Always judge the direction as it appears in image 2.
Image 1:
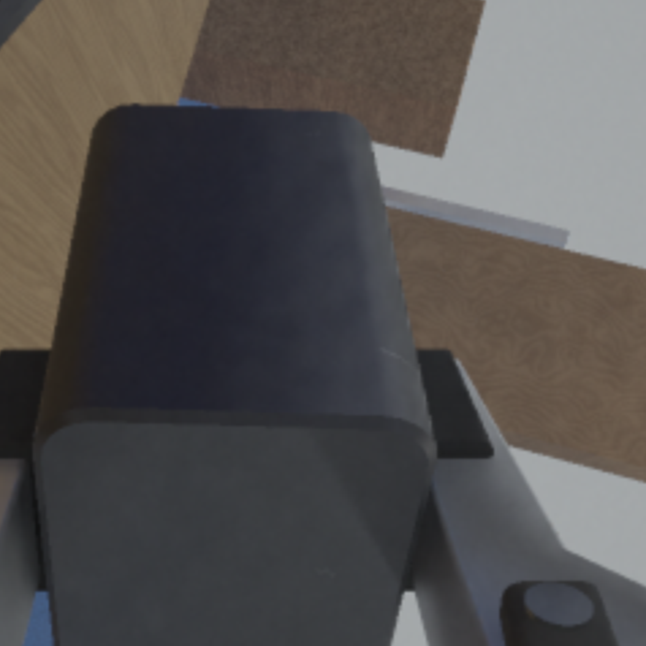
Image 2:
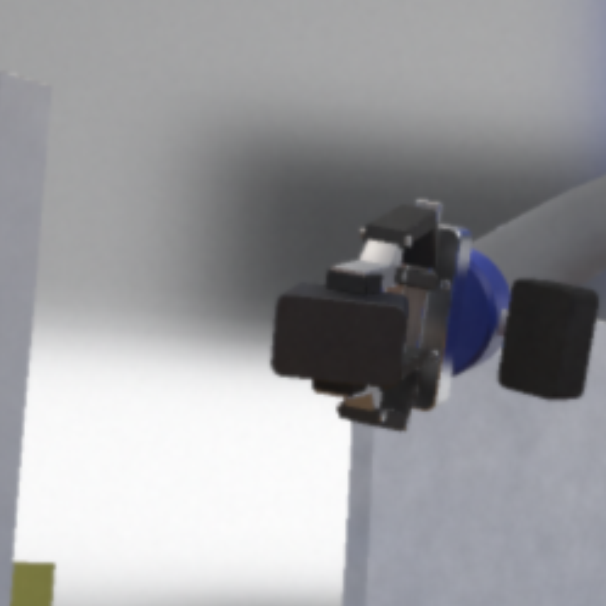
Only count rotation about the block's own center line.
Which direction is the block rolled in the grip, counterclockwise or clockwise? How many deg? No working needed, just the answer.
2 degrees counterclockwise
